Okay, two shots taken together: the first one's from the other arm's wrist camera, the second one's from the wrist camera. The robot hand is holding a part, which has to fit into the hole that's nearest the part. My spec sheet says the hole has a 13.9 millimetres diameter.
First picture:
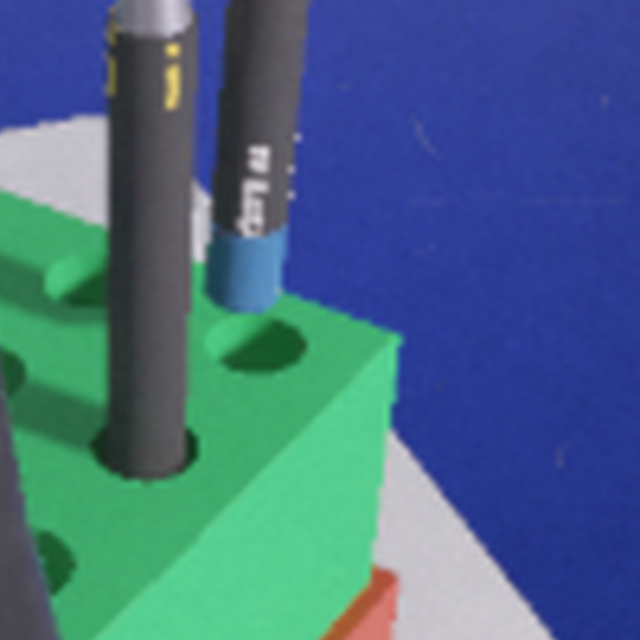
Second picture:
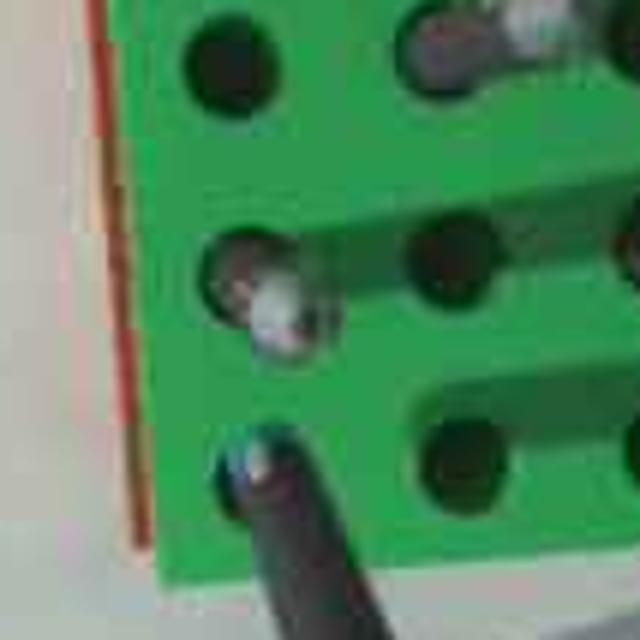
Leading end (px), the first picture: (240, 299)
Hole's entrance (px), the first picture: (256, 343)
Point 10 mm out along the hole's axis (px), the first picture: (259, 282)
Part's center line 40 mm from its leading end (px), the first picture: (266, 14)
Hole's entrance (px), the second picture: (265, 483)
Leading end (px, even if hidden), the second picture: (268, 456)
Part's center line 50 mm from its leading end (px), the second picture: (311, 574)
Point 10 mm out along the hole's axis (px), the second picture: (271, 496)
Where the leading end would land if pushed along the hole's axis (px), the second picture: (262, 445)
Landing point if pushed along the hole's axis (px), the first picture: (236, 362)
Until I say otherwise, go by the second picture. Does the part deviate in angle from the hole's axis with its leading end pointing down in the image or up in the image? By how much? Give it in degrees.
Up, 5.3°
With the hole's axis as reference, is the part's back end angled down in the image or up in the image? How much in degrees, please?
Down, 5.3°
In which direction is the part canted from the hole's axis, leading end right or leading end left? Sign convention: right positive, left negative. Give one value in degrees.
-0.6
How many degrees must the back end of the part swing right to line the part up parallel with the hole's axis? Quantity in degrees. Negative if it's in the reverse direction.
-0.6
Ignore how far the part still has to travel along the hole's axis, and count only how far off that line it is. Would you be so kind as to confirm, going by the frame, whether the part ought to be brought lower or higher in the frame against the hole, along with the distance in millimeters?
Lower, 5.1 mm
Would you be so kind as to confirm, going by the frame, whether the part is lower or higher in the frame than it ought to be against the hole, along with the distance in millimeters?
Higher, 5.1 mm
